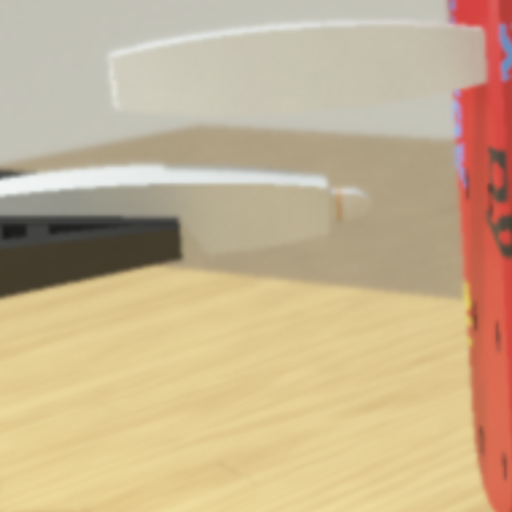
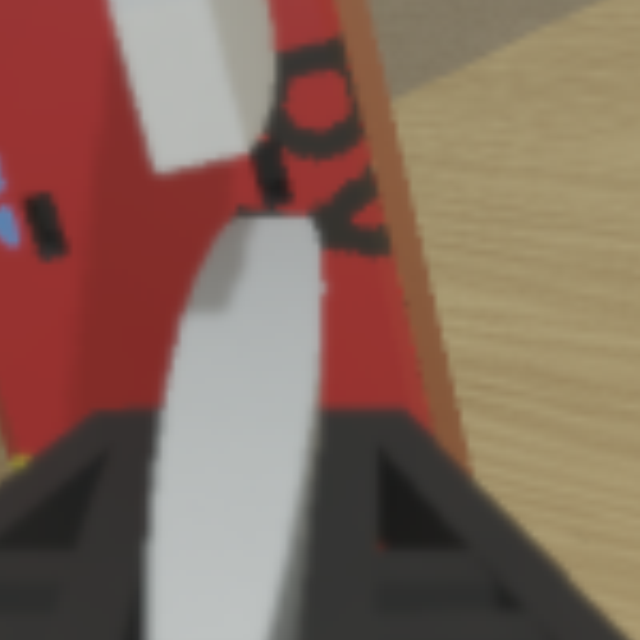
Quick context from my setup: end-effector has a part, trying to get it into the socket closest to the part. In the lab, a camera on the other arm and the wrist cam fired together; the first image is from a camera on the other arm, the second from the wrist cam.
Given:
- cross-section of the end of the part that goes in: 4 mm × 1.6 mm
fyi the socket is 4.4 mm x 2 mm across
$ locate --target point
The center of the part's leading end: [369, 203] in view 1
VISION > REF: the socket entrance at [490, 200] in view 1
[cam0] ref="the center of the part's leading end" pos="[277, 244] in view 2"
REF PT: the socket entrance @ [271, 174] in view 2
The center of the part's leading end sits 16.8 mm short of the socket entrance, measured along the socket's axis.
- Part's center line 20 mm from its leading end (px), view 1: [220, 209]
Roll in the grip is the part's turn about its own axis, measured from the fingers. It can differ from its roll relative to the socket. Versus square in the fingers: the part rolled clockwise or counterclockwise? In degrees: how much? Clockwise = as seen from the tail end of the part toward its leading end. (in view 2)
3° clockwise
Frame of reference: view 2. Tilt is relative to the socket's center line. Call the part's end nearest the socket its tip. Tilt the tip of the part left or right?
Left
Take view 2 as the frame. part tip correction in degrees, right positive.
-4
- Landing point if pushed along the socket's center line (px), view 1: [490, 192]
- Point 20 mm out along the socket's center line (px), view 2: [278, 283]
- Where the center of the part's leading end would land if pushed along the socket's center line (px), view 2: [272, 156]
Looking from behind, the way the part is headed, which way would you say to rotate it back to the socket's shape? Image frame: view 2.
Counterclockwise.
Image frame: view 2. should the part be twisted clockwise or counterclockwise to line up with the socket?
counterclockwise
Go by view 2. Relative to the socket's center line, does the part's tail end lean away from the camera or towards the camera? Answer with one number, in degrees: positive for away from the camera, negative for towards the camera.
-1
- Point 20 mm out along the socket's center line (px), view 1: [346, 212]
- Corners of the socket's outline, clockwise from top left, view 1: [487, 182], [491, 184], [493, 217], [489, 215]
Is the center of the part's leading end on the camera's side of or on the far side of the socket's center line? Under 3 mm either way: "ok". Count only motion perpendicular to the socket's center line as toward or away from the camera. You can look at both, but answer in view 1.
ok
